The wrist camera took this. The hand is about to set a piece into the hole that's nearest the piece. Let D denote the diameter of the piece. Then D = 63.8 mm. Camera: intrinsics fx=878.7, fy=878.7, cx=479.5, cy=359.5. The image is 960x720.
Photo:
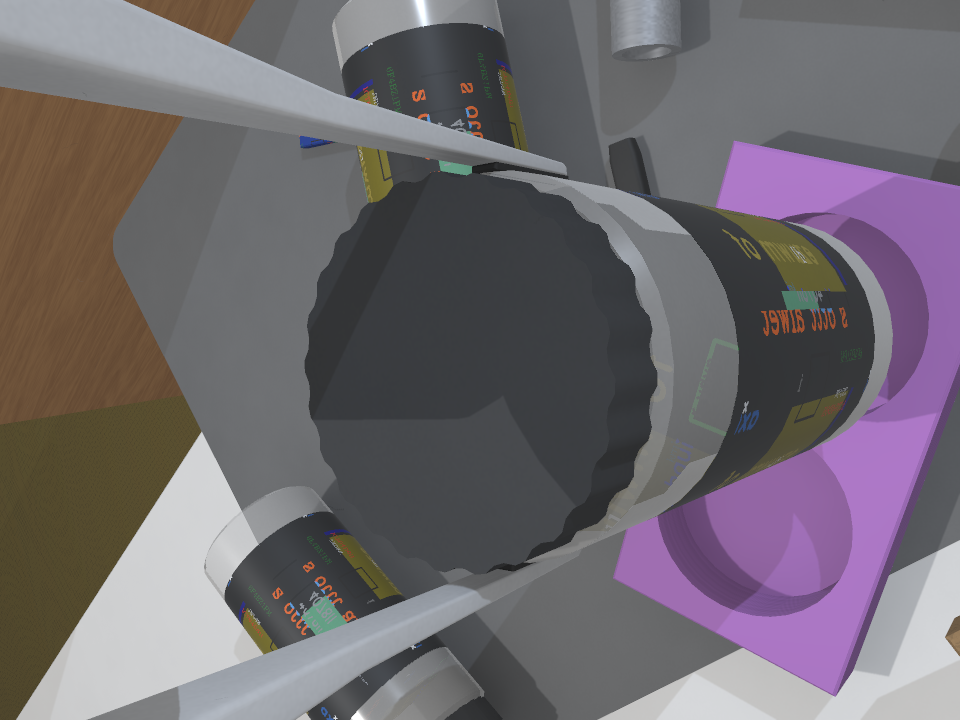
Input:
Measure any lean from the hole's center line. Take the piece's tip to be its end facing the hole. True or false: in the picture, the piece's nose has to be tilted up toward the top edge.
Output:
True
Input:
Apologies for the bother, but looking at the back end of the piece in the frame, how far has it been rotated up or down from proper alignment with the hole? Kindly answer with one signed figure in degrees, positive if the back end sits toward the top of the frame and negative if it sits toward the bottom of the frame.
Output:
+3°
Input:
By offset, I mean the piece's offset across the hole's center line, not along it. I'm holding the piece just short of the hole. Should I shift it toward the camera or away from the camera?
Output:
I should shift it toward the camera.
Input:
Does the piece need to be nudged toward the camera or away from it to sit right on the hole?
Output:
Toward it
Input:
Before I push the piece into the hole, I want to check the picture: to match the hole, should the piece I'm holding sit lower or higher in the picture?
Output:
higher
